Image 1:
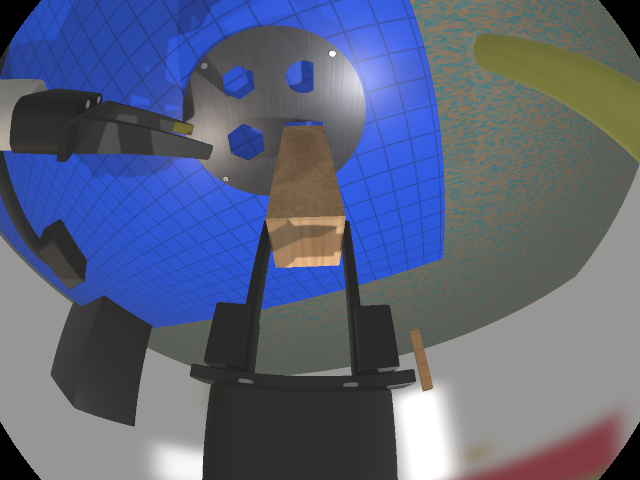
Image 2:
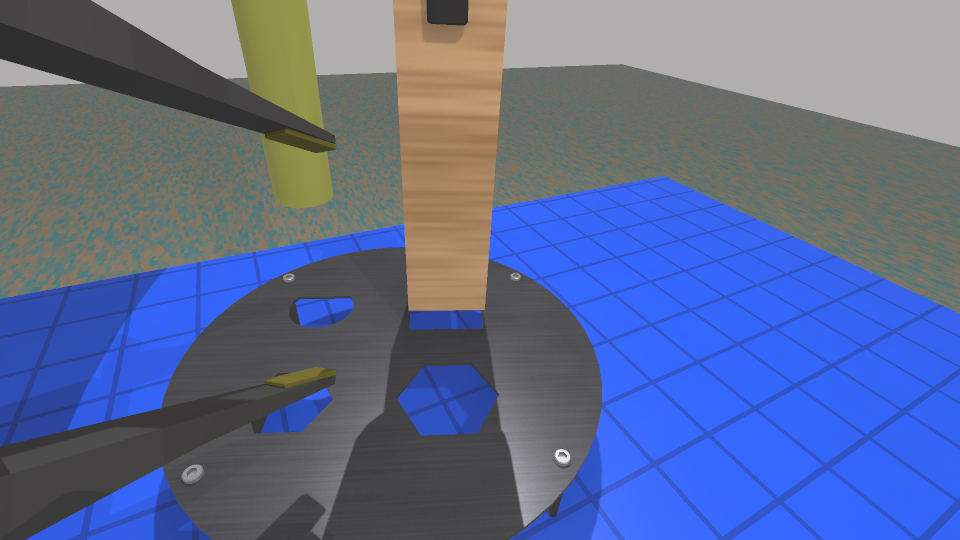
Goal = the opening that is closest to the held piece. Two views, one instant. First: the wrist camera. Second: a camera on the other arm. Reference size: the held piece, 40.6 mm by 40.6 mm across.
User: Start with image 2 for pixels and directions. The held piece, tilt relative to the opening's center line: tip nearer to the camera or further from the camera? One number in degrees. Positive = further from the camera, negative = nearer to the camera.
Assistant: 0

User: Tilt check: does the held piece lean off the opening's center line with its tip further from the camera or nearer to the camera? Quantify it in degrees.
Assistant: 0°

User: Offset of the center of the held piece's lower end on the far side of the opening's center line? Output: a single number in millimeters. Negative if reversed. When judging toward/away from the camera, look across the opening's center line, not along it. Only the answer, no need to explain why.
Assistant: 0

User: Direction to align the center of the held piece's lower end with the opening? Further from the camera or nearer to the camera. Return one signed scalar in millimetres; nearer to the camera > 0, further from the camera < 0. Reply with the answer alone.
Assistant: 0

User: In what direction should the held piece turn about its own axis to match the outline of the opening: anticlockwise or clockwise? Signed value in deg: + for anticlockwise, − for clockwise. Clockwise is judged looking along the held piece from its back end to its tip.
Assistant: 0
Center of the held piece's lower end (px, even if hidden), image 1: (304, 142)
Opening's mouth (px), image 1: (304, 138)
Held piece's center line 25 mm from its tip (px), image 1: (304, 151)
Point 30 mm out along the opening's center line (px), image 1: (304, 149)
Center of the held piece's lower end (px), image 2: (446, 289)
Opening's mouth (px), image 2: (446, 305)
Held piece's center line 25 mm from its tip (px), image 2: (446, 252)
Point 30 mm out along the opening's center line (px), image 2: (446, 262)
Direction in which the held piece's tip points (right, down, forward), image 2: [-0.05, 0.83, 0.56]
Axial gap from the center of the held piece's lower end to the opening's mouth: 12 mm
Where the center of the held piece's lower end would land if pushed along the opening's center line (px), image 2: (446, 305)
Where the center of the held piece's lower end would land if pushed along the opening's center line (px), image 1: (304, 138)
